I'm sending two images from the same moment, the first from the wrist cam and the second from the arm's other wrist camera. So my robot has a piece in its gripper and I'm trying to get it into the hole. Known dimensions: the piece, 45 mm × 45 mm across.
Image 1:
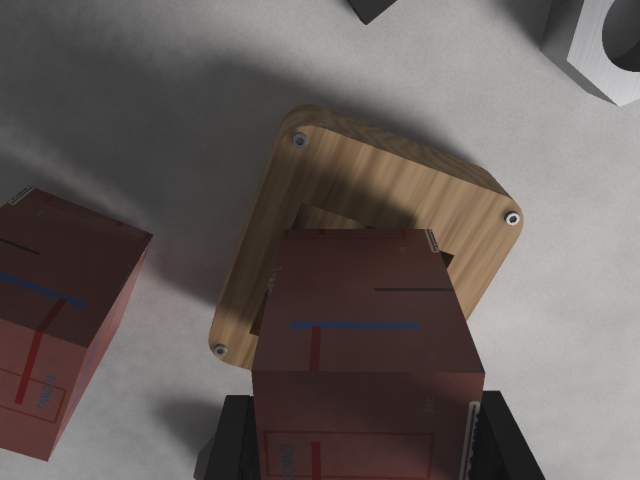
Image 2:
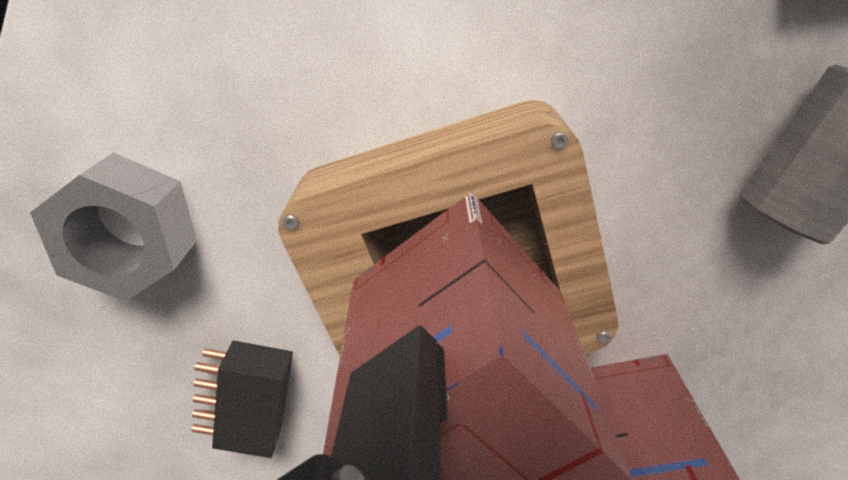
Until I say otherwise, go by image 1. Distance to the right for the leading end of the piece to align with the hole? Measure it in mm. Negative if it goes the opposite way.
-2.5

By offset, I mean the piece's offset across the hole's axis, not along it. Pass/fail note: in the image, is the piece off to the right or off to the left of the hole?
Off to the right

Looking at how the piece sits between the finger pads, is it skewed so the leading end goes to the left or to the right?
right

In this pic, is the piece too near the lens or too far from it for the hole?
Too near

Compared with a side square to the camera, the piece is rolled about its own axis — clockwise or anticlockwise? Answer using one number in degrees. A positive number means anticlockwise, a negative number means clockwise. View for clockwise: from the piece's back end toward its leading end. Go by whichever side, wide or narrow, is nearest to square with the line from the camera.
-4

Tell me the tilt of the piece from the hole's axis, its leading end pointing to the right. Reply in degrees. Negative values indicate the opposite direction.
3

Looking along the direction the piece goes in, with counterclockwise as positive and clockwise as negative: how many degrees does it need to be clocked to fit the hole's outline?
-22°

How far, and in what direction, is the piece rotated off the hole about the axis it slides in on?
22 degrees counterclockwise

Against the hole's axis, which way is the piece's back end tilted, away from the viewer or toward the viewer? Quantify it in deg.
1 degree toward

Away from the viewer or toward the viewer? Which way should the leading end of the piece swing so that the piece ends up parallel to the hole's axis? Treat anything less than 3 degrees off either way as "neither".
neither
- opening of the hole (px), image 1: (348, 295)
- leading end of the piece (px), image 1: (355, 292)
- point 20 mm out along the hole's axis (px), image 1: (352, 332)
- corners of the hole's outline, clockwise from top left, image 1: (301, 202), (454, 255), (387, 374), (248, 333)
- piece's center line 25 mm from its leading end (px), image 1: (357, 339)
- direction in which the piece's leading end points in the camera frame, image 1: [0.04, -0.44, 0.90]
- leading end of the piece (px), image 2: (458, 286)
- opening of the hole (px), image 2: (469, 282)
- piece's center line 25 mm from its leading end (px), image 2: (464, 341)
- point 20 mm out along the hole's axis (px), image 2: (473, 320)
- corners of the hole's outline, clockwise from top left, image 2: (360, 234), (532, 183), (569, 326), (416, 364)
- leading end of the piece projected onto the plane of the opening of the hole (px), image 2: (458, 282)
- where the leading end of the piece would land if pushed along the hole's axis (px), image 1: (354, 288)

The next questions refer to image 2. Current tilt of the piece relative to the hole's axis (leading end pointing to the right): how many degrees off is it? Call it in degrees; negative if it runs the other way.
-1

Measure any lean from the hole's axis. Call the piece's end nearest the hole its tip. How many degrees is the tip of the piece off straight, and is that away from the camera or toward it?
3°, toward the camera

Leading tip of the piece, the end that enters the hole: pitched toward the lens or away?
Toward the lens

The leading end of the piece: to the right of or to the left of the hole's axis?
left

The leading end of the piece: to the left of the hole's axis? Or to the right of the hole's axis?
left
